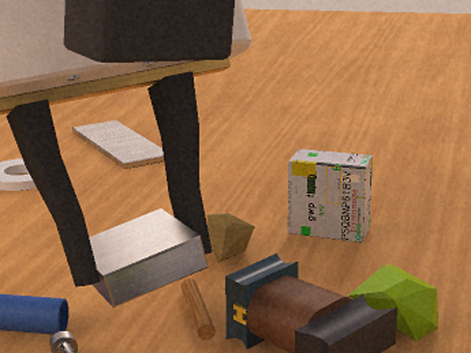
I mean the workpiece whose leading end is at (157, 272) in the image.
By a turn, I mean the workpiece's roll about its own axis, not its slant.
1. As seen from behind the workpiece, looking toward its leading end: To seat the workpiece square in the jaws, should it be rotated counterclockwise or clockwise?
Counterclockwise
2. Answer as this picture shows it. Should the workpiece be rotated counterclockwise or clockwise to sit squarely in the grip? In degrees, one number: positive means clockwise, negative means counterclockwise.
9
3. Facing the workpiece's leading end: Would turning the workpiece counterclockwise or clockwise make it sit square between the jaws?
Clockwise
